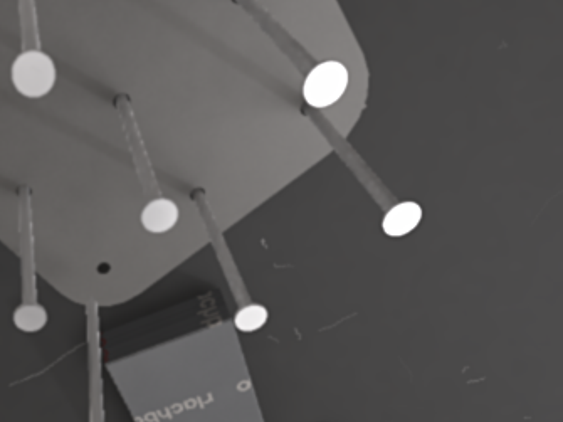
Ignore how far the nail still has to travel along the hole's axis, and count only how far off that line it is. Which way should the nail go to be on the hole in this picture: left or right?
right
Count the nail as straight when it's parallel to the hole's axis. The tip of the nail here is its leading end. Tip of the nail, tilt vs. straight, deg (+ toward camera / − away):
-7°
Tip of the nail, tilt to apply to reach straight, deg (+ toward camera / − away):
7°
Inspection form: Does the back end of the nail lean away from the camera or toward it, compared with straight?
The back end leans 7° toward the camera.
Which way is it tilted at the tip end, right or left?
right
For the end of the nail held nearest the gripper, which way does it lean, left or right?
left
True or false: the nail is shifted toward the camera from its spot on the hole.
False
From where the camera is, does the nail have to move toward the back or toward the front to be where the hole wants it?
front
